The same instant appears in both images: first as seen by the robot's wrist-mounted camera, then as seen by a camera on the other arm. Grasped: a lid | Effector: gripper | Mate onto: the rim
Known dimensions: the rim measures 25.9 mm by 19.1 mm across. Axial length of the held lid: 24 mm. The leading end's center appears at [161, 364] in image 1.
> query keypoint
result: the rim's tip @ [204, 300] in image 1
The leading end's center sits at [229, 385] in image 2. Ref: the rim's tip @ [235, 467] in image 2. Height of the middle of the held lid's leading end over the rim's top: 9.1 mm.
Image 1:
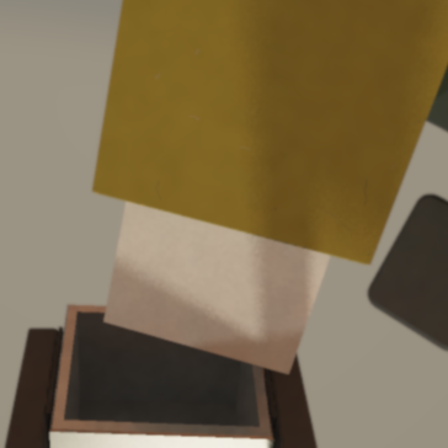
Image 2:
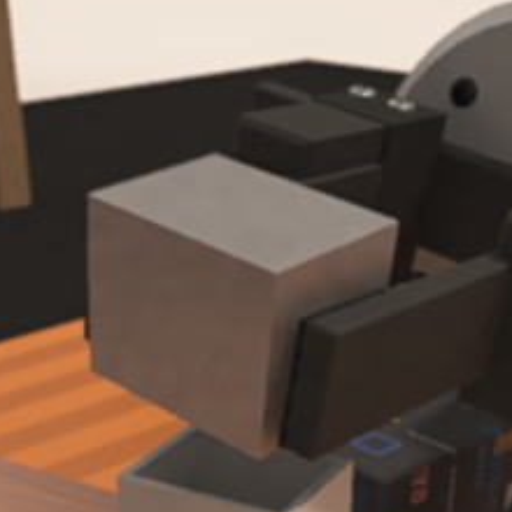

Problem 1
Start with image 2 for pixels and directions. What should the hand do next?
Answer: Tilt the lid's tail end 4.6° left and 6.9° away from the camera, pivoting on its leading end. Twist it 11.2° counterclockwise, as seen from its tail end. Move the lid 0.6 mm right and 6.6 mm towards the camera. Then push it straight on.
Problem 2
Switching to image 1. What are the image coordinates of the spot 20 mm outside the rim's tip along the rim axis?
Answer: [179, 395]
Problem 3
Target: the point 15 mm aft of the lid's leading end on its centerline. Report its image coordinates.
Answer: [158, 431]
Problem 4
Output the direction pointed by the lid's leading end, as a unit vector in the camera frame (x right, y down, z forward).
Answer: [0.01, -0.86, -0.51]
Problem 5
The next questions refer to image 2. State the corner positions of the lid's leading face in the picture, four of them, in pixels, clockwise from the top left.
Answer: [90, 372], [205, 321], [369, 397], [258, 461]
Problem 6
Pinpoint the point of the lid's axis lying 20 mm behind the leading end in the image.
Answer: [240, 242]
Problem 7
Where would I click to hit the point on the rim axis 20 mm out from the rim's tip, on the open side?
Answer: [233, 323]
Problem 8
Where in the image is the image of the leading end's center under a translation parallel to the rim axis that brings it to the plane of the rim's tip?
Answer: [230, 446]
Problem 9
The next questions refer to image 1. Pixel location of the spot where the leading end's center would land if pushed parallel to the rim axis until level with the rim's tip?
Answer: [172, 319]
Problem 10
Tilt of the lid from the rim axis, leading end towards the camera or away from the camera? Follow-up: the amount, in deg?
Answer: towards, 3.7°
